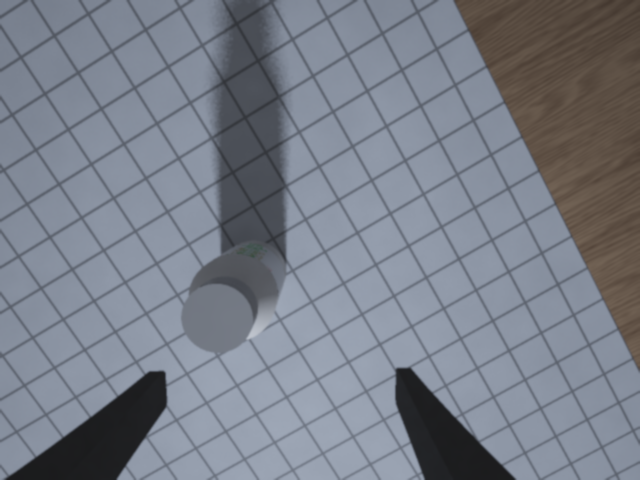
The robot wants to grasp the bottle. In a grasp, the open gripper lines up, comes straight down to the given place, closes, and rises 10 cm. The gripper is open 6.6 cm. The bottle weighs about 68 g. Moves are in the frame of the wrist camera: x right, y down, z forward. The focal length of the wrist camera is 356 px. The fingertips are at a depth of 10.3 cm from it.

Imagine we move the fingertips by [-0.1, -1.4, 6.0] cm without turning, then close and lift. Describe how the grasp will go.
A finger hits the bottle on the way in.

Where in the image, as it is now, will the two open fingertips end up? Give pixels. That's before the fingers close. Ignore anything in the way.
[220, 302] and [364, 300]
